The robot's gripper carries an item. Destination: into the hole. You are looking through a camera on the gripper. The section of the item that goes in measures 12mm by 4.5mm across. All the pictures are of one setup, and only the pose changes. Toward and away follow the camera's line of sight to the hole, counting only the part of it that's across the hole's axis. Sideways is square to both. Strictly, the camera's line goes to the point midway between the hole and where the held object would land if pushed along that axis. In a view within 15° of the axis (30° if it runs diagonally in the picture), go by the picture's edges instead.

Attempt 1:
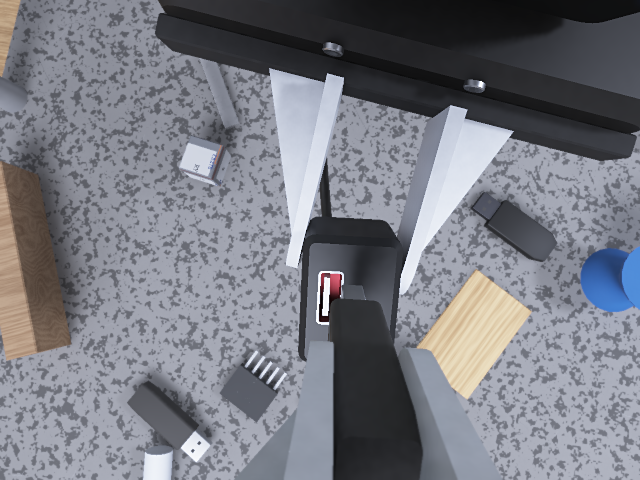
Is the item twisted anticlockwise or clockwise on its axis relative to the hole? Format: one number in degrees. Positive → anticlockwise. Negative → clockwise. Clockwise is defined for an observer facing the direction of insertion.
-1
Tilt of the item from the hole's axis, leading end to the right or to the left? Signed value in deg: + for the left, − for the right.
1
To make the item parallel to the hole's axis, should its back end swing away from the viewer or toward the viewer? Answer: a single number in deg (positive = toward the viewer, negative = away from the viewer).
0
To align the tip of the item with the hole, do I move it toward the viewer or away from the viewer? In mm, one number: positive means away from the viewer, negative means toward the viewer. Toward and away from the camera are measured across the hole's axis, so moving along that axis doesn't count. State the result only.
0.4
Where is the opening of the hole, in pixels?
(330, 298)
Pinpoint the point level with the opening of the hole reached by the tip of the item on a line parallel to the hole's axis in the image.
(348, 295)

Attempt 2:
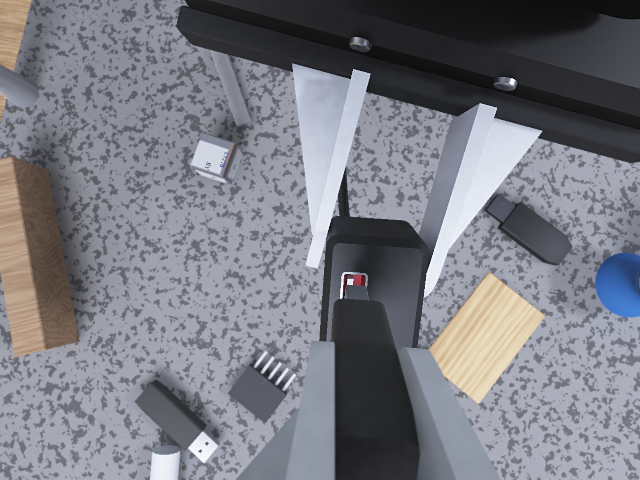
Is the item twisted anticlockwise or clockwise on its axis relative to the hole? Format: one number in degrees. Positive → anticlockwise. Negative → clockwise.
0
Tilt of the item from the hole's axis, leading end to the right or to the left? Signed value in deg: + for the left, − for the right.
0
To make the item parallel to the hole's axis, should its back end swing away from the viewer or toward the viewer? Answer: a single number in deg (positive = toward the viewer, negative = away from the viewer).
0
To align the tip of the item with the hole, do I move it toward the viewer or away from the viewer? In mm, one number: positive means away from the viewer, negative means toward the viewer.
0.0
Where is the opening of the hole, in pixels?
(352, 300)
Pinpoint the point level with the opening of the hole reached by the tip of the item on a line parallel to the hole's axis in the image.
(352, 300)

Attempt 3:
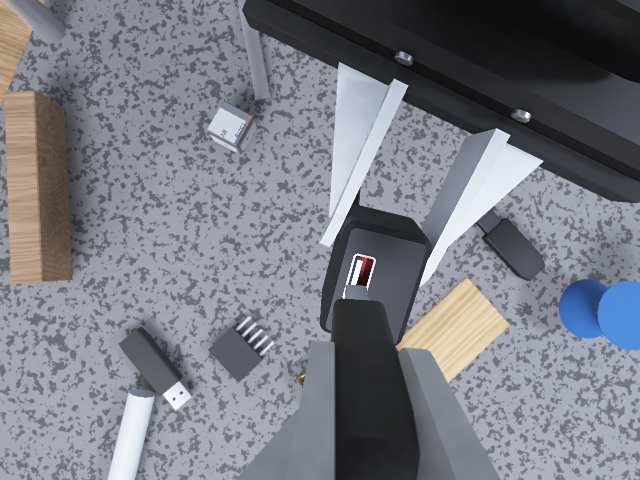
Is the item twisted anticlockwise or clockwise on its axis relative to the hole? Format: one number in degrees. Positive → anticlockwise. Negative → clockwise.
10
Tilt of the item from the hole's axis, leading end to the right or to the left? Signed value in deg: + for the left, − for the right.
0
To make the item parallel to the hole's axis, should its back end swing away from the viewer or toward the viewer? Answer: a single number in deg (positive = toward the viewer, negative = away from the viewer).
-2
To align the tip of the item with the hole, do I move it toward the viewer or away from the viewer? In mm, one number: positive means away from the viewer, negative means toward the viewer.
1.3
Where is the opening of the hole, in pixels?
(359, 278)
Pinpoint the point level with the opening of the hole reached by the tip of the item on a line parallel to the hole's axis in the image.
(350, 275)

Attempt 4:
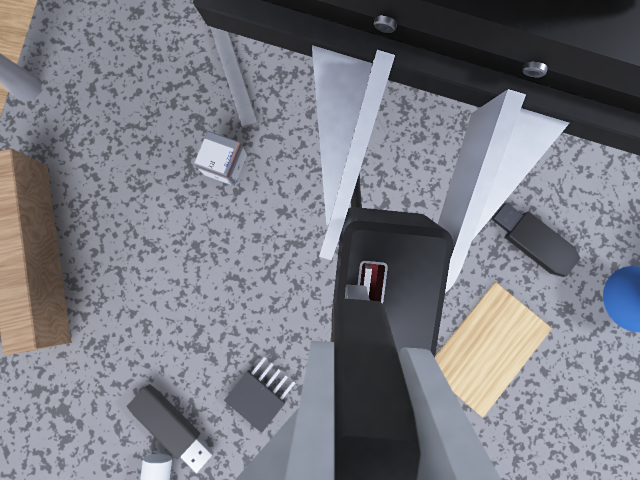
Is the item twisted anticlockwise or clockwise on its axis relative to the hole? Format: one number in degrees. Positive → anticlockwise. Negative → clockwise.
1
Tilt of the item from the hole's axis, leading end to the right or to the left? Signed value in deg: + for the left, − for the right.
-1
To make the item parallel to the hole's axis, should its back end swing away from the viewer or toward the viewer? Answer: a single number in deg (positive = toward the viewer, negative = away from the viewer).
2
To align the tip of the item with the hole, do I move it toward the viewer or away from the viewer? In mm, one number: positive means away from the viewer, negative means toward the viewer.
-3.3
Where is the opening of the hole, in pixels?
(370, 291)
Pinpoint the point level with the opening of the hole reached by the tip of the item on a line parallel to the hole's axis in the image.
(353, 309)

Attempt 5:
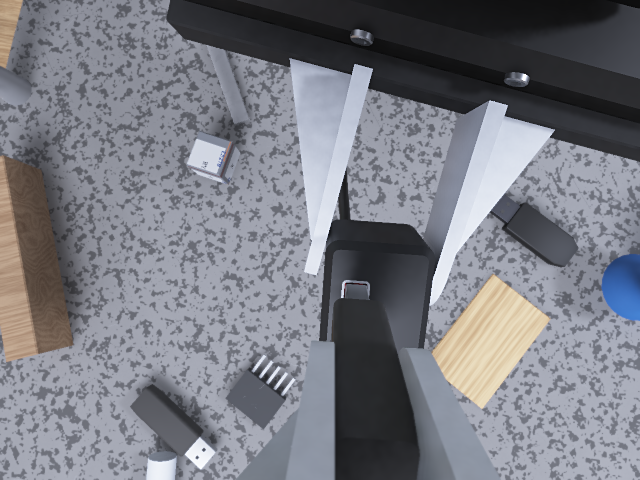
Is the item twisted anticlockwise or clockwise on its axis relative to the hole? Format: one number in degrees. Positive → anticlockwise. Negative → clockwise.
0
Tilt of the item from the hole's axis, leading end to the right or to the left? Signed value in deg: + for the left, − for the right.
0
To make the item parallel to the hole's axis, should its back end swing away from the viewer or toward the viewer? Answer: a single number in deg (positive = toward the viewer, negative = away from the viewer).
0
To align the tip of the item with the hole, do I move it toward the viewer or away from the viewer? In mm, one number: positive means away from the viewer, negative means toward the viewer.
0.0
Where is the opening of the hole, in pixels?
(353, 310)
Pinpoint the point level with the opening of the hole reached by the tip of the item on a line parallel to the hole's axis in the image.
(354, 310)

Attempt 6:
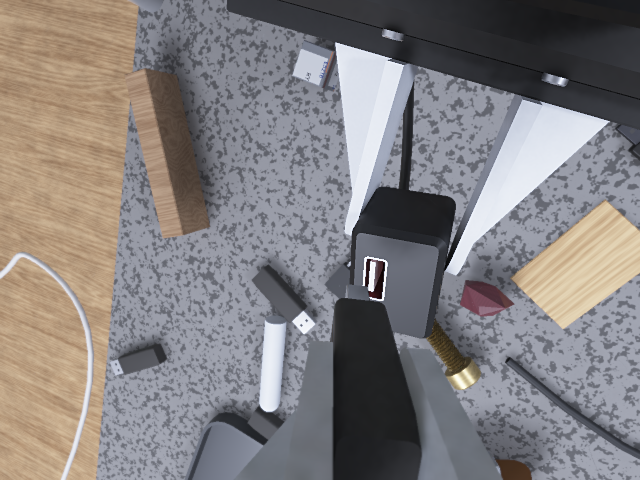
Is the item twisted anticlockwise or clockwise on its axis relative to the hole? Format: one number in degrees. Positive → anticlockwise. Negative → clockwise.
-3
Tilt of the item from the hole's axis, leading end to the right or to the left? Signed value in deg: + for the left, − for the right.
11
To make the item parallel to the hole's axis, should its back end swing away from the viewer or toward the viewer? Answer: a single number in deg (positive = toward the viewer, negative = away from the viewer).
-23
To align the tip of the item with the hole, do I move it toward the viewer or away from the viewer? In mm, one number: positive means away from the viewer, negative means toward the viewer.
5.9
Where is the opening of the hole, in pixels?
(374, 279)
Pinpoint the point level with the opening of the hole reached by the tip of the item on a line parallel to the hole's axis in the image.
(376, 260)

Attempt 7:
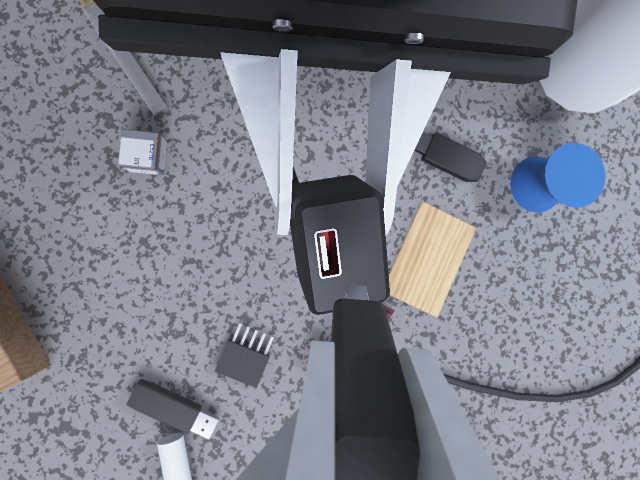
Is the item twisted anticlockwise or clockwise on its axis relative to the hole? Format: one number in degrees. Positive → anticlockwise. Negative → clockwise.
-11
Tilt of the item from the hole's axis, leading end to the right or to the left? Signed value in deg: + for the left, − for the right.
-9
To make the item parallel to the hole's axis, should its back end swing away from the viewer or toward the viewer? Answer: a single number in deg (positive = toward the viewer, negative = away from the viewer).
-10
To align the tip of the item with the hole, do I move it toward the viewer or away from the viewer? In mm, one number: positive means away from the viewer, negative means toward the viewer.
-4.5
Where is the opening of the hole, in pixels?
(328, 254)
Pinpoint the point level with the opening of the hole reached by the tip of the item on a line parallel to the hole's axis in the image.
(331, 270)
